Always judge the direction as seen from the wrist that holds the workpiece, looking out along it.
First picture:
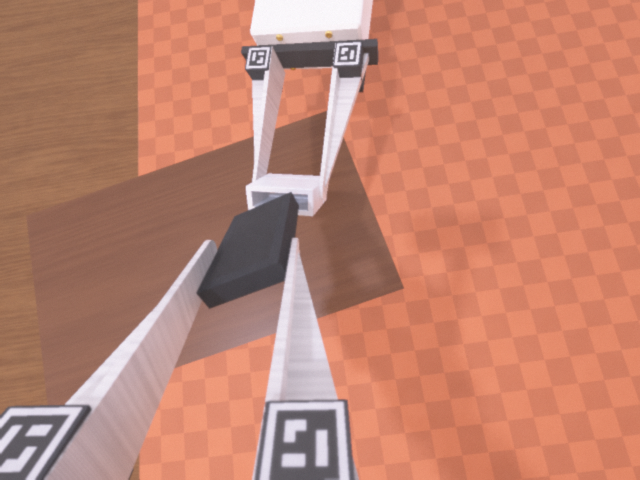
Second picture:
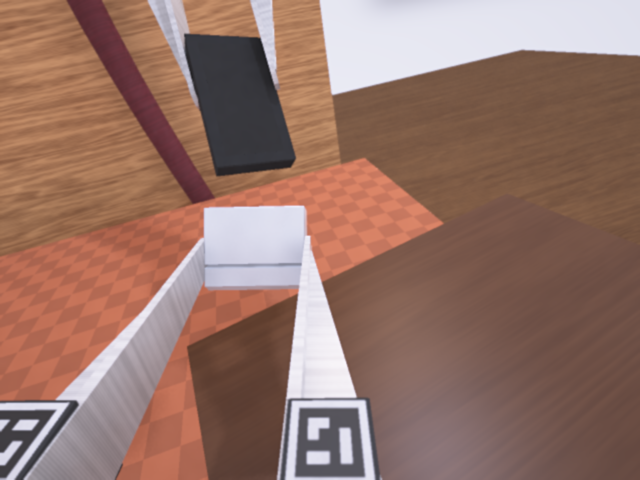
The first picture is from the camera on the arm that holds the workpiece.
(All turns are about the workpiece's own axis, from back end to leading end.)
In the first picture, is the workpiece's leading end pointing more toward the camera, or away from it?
Away
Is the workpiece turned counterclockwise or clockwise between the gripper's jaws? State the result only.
Counterclockwise
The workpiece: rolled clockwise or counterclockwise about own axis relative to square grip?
Counterclockwise
